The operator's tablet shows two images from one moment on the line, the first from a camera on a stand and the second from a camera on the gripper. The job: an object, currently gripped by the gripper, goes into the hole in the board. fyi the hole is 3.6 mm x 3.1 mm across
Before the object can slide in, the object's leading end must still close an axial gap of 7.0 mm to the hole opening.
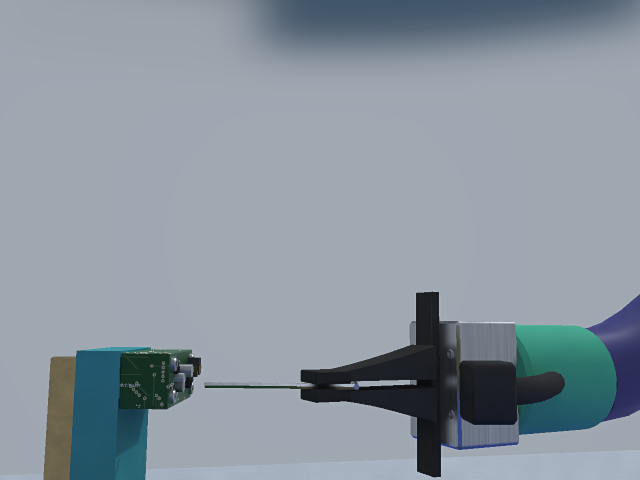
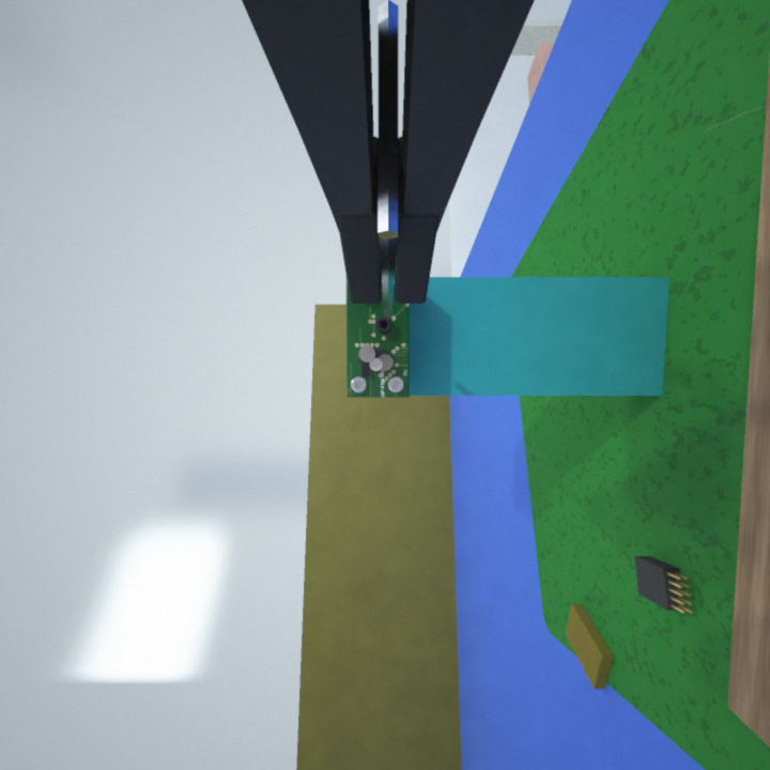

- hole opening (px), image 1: (191, 381)
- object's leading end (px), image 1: (204, 384)
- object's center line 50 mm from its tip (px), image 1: (297, 385)
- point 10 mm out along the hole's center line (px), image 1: (209, 382)
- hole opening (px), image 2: (383, 324)
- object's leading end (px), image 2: (388, 315)
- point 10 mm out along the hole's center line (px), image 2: (383, 320)
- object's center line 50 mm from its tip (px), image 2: (388, 281)
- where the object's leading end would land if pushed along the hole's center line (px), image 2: (388, 318)
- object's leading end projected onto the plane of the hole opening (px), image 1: (191, 384)
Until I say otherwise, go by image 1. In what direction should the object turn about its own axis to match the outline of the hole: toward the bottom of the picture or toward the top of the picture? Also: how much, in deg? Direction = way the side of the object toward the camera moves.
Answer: Hard to tell from this view: somewhere between 27 degrees up and 5 degrees down. A closer look or another angle would help.
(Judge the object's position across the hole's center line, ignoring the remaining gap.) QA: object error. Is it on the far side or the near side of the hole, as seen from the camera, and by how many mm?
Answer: Far side, 2.6 mm
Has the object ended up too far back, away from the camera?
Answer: Yes
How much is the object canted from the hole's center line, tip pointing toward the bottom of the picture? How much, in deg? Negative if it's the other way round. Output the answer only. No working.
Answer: 0
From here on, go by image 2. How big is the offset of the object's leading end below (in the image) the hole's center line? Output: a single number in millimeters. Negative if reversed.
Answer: -2.4
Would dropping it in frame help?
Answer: Yes
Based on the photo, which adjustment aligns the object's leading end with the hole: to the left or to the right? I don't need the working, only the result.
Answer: left
